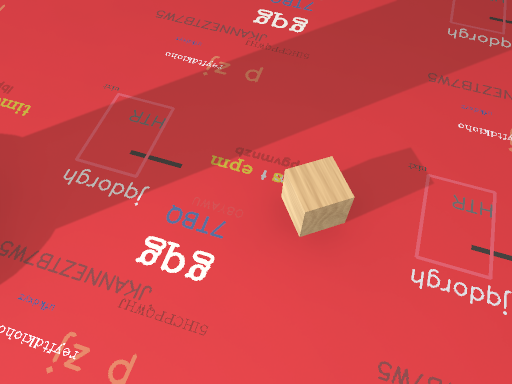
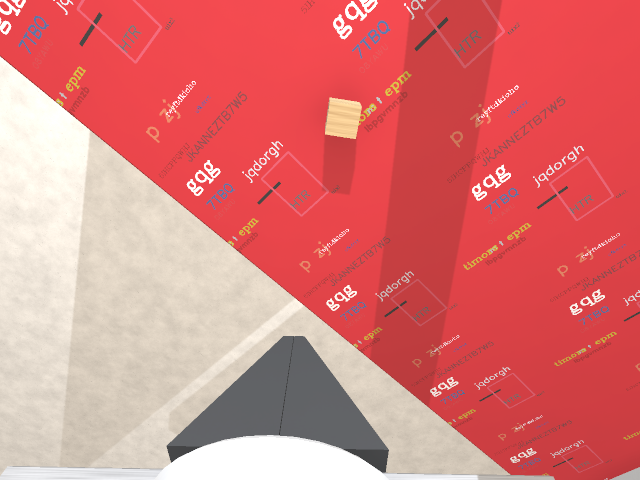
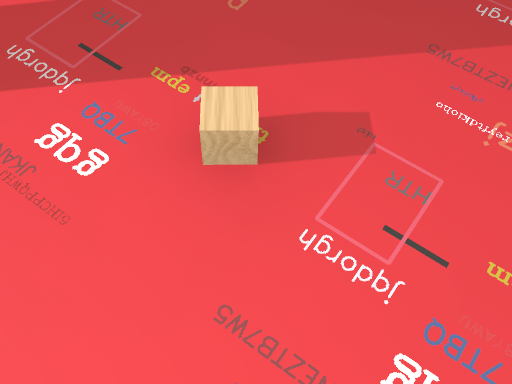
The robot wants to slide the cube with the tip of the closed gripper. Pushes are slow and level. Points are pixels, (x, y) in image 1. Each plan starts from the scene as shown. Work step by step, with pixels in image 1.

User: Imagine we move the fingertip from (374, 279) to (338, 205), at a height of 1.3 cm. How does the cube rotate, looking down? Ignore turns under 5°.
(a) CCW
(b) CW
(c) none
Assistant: Center of mass: (315, 196)
Looking along the push, its line passes 0.7 cm right of the center of mass.
Pushing on the right turns it counterclockwise.
Answer: a

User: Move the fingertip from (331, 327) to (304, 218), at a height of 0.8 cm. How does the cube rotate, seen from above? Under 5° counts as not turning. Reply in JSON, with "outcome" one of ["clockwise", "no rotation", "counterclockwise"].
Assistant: Center of mass: (315, 196)
Looking along the push, its line passes 0.7 cm left of the center of mass.
Pushing on the left turns it clockwise.
Answer: {"outcome": "clockwise"}

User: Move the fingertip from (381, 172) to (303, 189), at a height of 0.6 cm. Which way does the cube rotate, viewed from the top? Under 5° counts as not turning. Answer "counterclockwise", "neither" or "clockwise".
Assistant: Center of mass: (315, 196)
Looking along the push, its line passes 0.8 cm right of the center of mass.
Pushing on the right turns it counterclockwise.
Answer: counterclockwise
